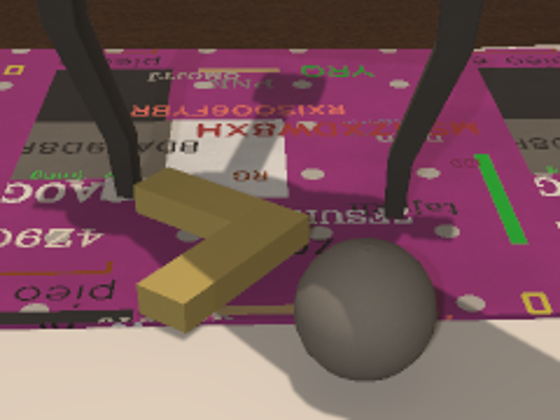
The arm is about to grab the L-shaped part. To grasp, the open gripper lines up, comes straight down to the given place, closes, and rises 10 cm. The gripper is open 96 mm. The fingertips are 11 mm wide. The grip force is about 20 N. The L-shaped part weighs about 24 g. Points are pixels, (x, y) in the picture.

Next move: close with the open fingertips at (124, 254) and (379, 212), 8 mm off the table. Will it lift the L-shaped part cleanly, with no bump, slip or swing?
Yes.
